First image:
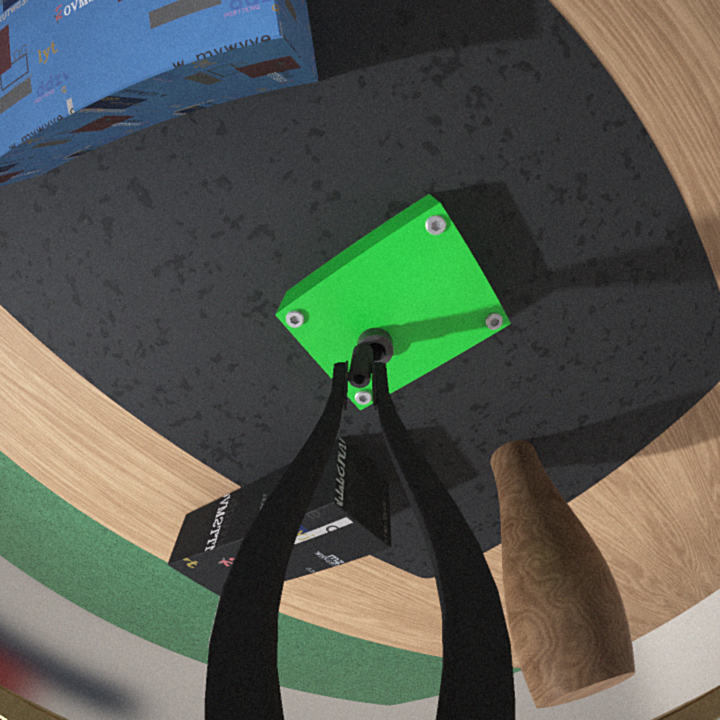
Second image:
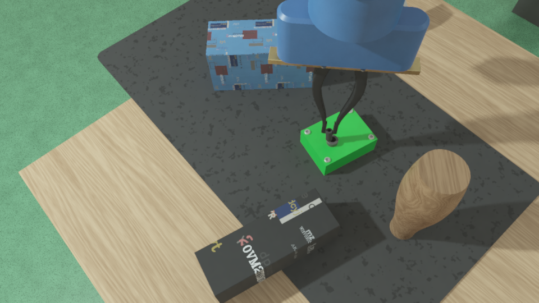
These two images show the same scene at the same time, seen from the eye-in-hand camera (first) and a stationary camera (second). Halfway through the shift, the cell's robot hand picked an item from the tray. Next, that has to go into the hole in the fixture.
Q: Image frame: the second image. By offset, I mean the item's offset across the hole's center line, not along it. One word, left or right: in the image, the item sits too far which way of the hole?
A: left

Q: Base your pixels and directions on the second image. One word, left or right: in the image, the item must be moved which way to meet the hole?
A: right
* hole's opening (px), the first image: [375, 351]
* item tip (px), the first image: [362, 352]
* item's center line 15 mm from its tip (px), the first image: [359, 374]
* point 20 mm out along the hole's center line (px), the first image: [376, 382]
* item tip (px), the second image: [328, 138]
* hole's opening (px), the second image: [332, 139]
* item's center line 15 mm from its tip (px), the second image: [329, 131]
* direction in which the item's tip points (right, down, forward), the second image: [0.10, 0.50, 0.86]
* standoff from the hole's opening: 1 mm
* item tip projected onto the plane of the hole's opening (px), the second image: [328, 139]
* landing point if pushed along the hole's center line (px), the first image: [362, 351]
